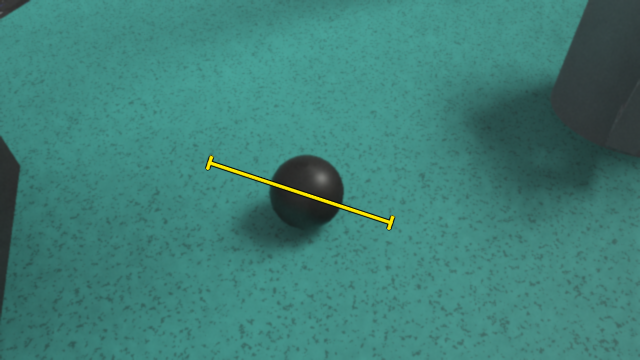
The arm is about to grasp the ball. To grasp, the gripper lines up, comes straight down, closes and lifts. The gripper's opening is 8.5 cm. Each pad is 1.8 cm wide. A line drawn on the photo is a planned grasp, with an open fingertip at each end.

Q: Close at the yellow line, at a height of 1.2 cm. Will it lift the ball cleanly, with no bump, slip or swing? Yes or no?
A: Yes
